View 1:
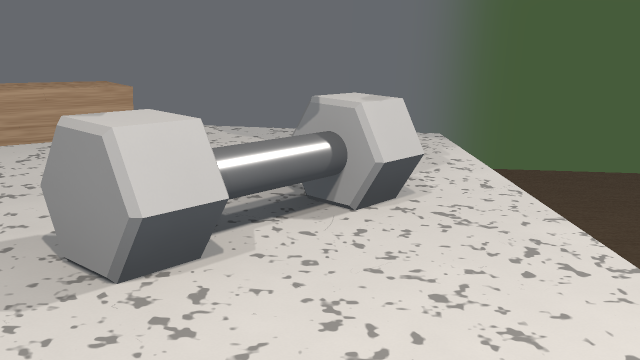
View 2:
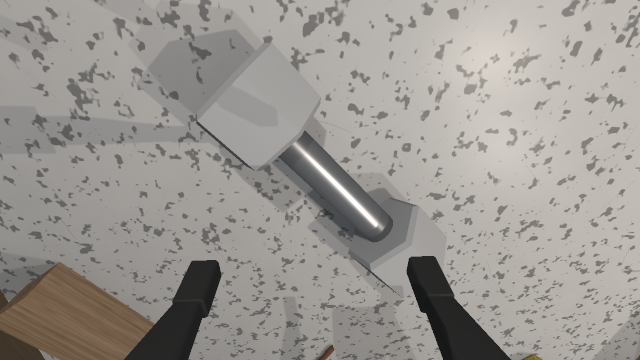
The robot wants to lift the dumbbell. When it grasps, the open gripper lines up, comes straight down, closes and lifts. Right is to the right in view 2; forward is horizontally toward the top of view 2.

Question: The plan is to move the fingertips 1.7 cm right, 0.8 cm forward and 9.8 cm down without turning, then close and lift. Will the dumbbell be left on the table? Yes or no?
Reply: Yes

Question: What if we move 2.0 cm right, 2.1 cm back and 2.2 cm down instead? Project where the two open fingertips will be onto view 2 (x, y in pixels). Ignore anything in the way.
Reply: (282, 264) and (429, 261)

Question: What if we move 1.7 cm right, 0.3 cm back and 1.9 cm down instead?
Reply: (272, 238) and (432, 235)
